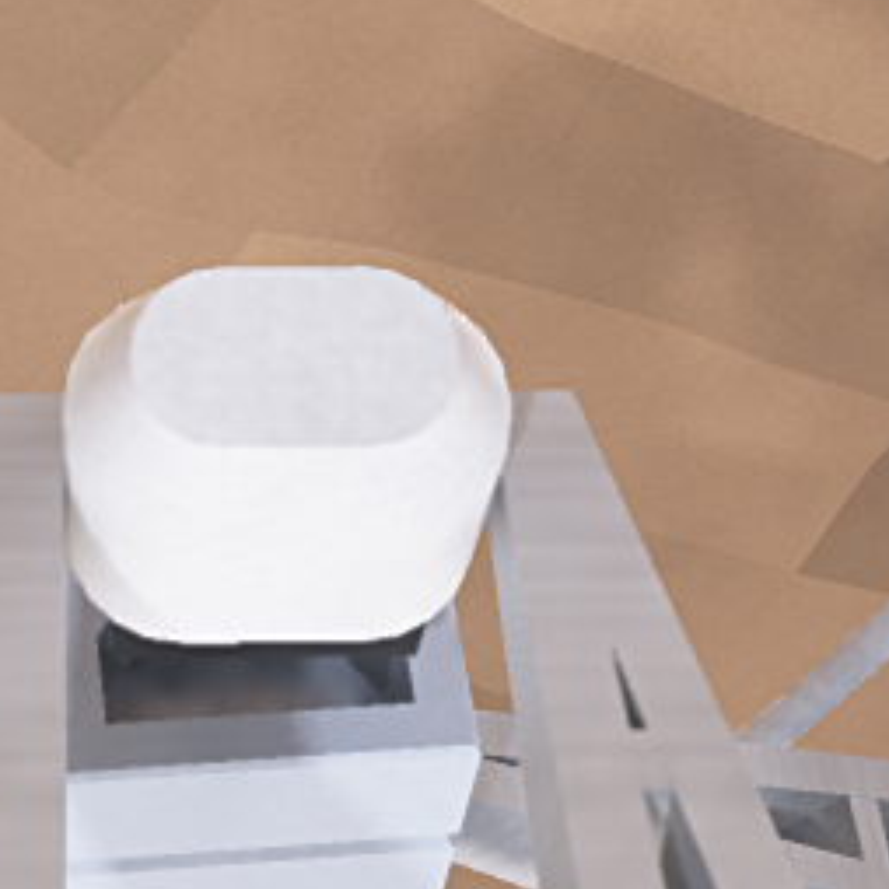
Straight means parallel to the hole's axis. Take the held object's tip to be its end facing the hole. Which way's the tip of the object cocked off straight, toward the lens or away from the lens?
Away
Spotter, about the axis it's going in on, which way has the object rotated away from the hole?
Clockwise
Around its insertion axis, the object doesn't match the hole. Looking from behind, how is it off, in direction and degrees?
Clockwise by 4.6°
